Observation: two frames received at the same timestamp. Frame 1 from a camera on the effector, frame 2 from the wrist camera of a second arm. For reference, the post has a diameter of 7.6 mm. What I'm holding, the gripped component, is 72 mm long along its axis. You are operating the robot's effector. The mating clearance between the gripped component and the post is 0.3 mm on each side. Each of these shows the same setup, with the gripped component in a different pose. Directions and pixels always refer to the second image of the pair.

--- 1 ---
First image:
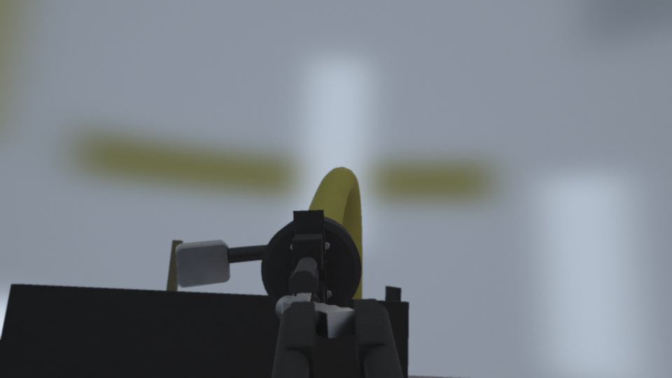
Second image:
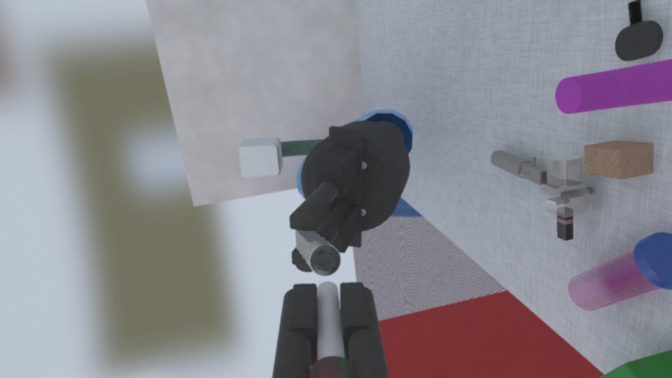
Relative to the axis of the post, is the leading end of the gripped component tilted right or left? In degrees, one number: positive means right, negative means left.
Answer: +9

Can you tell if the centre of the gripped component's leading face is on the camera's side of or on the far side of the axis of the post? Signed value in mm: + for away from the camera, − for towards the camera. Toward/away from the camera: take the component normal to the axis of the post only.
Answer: -5.7

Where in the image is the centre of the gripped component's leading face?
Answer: (325, 260)

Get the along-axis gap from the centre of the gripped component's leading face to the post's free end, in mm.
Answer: 11.1 mm

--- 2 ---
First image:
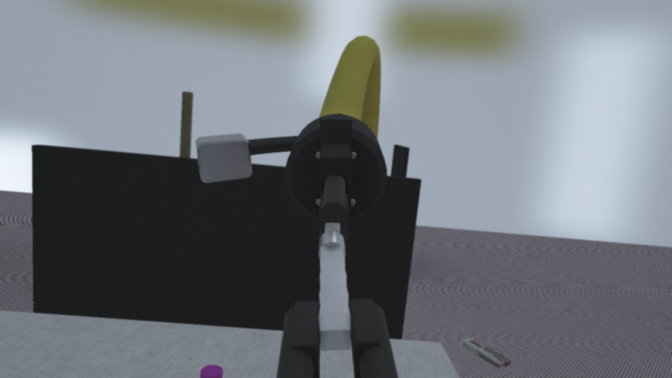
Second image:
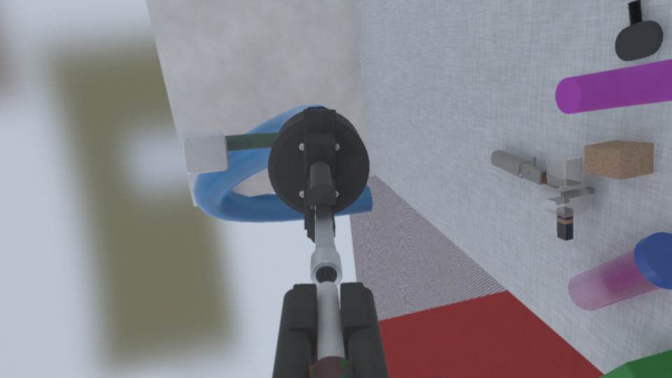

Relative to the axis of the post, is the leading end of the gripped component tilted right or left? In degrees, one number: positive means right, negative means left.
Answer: 0

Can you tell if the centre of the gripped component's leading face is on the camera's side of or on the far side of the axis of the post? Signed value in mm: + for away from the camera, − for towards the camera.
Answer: 0.0

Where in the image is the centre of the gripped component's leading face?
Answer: (326, 275)

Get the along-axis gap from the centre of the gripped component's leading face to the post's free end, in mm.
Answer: 9.8 mm

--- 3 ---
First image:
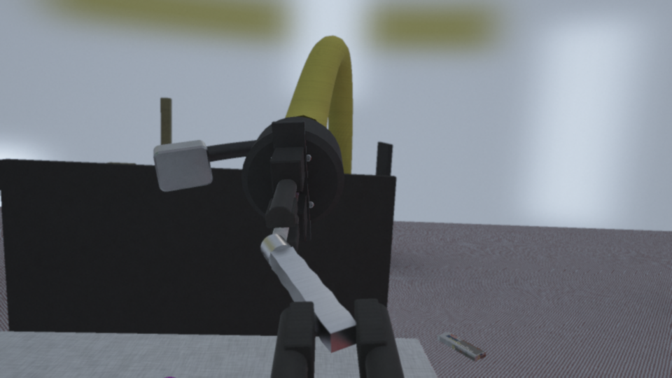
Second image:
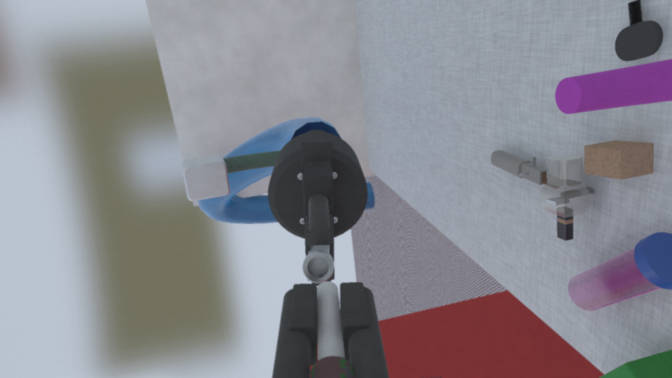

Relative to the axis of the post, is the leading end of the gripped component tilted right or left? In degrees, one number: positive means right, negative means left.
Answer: -2

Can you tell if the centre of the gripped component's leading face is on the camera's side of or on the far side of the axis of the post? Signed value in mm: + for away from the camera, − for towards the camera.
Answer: -1.1

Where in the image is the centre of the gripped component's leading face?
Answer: (318, 267)

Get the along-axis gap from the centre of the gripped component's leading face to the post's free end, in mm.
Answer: 14.2 mm
